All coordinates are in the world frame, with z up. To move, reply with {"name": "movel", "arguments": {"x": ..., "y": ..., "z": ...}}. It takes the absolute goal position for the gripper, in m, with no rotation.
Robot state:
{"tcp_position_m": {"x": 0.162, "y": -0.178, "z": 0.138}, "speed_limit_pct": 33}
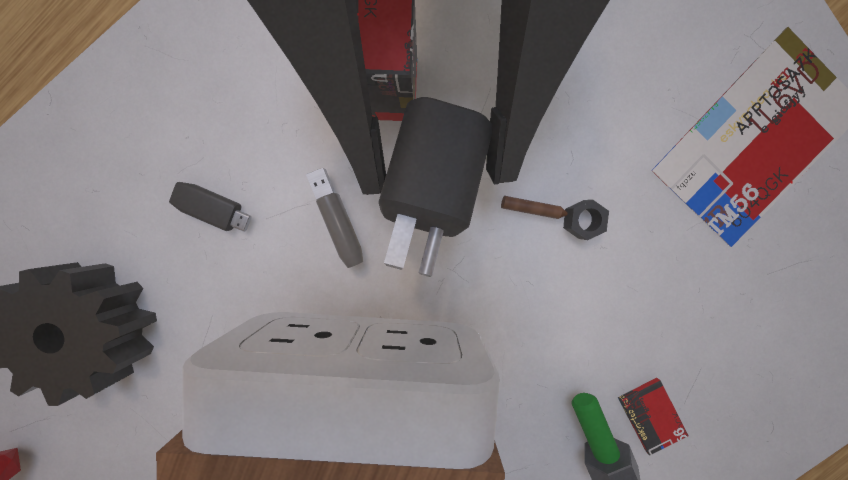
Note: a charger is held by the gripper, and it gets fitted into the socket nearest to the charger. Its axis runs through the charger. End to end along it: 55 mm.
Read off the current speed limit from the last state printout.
33%
